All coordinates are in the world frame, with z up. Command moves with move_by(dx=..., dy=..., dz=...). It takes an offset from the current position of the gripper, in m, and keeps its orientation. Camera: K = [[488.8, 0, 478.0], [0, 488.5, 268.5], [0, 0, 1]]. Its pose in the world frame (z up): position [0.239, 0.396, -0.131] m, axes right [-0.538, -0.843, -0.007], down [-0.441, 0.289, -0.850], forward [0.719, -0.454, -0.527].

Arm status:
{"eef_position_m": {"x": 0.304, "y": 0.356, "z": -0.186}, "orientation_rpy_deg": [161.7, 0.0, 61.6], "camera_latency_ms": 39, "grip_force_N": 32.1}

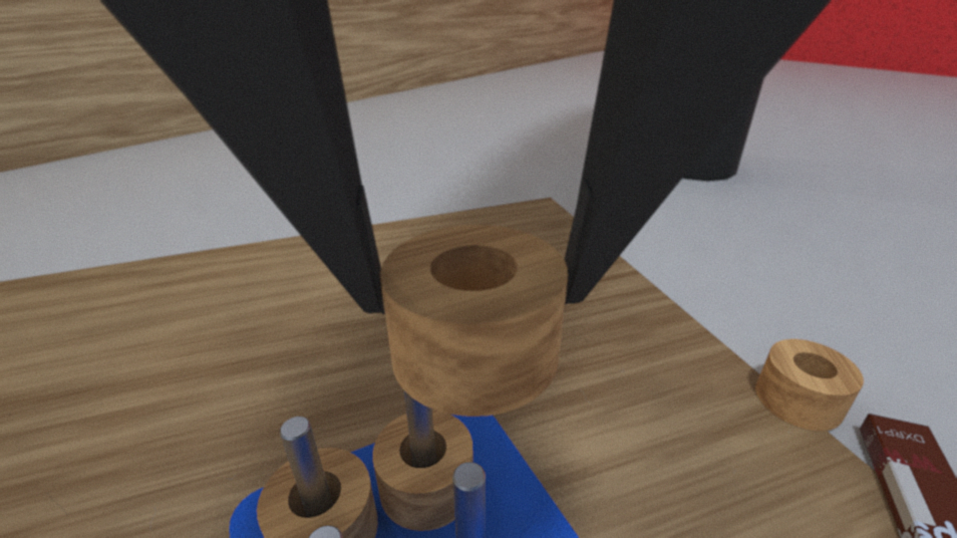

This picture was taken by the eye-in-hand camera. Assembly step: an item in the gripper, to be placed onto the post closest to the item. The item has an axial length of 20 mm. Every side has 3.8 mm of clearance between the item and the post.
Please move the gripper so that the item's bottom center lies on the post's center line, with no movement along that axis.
move_by(dx=0.002, dy=0.001, dz=0.000)
